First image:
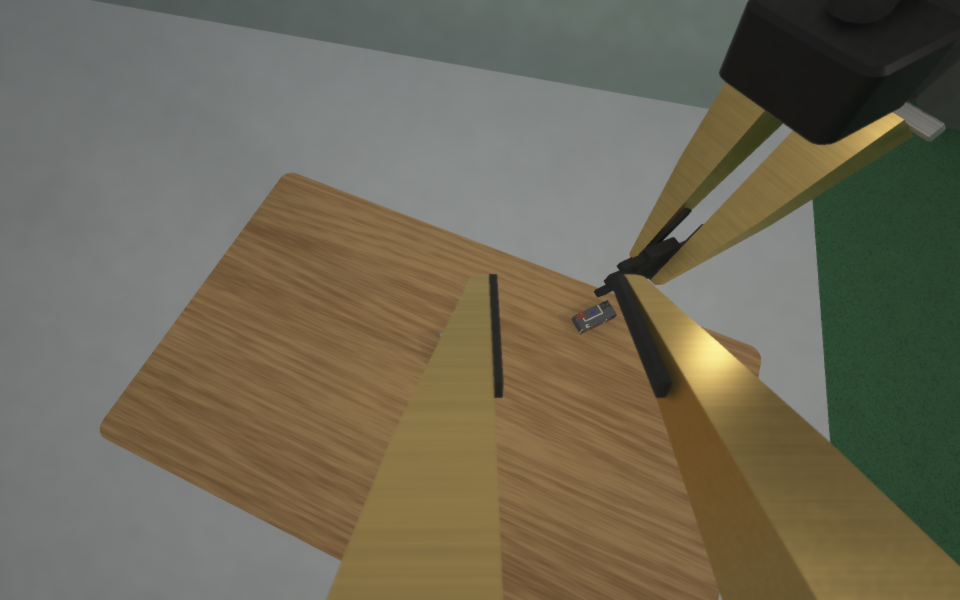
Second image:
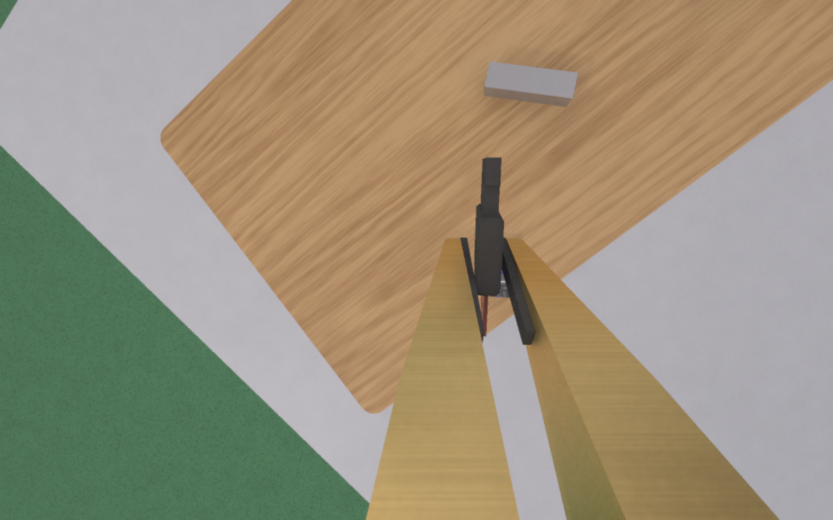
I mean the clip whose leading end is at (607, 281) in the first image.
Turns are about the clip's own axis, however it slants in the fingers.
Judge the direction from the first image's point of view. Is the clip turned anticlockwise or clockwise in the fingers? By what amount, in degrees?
clockwise, 9 deg
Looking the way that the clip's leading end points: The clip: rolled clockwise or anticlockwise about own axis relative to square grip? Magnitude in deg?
anticlockwise, 9 deg
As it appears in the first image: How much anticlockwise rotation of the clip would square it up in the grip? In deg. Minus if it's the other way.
9
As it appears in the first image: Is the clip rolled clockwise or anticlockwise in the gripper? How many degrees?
clockwise, 9 deg
